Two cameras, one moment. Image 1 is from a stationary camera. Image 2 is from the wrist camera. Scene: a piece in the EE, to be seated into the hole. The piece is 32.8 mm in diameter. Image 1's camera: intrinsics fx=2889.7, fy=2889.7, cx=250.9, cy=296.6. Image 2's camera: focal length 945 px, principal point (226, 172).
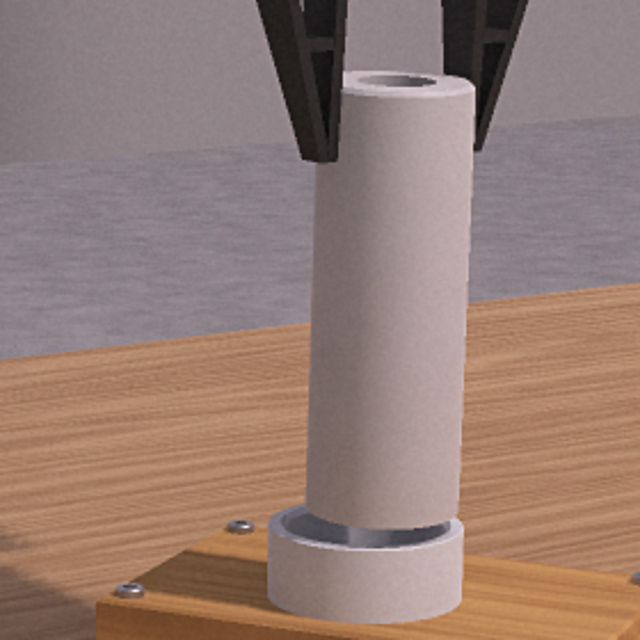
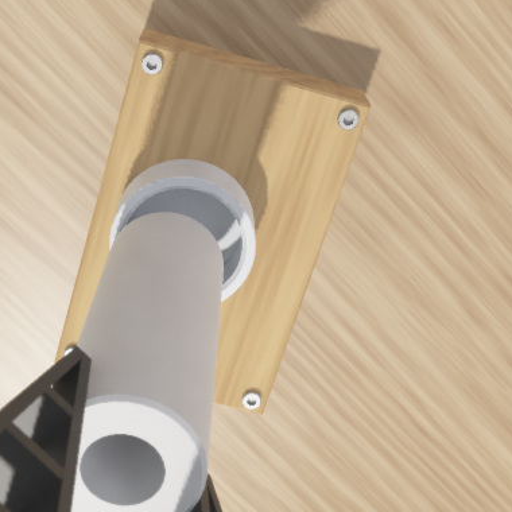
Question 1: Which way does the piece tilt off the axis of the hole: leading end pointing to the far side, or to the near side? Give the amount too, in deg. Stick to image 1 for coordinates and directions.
2° to the far side
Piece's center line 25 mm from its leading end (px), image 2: (157, 306)
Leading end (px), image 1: (381, 506)
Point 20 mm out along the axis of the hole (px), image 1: (367, 433)
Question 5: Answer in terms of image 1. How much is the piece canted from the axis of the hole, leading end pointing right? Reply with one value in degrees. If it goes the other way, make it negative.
-1
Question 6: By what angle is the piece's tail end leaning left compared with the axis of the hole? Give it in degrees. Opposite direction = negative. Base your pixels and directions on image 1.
-1
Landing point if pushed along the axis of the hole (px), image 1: (381, 529)
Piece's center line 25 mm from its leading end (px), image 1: (385, 393)
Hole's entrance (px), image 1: (365, 523)
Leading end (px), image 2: (166, 265)
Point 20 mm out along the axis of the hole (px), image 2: (179, 275)
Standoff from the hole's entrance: 5.0 mm
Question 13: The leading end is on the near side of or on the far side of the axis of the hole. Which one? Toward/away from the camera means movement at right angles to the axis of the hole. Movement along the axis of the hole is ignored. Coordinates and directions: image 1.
Near side
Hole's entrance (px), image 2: (182, 246)
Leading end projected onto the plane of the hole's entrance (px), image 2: (167, 258)
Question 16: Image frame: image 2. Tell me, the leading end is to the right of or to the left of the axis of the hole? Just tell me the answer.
Left
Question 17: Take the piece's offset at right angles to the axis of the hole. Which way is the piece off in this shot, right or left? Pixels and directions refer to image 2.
It's off to the left.
